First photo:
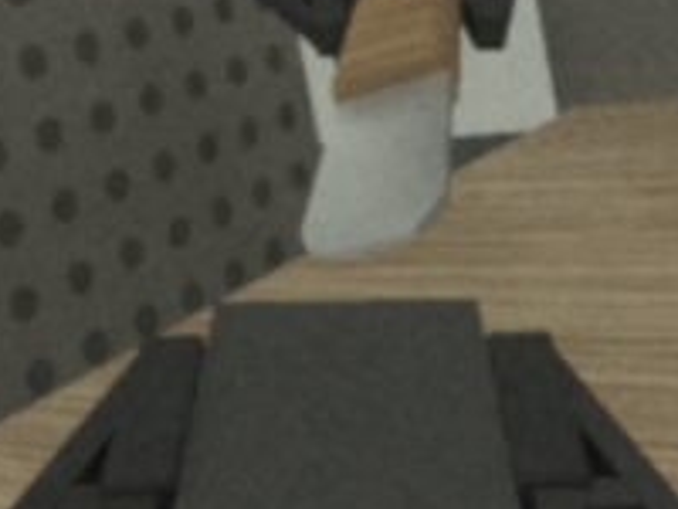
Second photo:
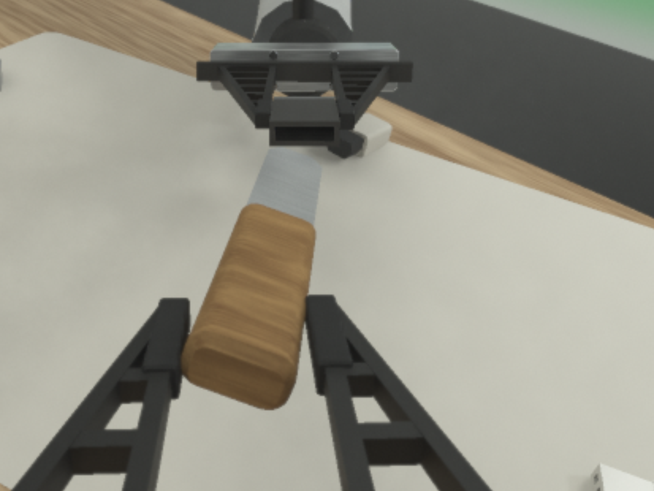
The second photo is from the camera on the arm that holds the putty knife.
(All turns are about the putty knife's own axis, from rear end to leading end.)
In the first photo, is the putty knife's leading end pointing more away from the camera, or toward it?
toward

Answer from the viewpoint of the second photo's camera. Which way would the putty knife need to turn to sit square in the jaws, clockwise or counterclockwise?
counterclockwise

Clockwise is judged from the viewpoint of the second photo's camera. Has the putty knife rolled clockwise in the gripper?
yes

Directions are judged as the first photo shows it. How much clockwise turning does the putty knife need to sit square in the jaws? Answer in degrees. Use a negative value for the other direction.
+18
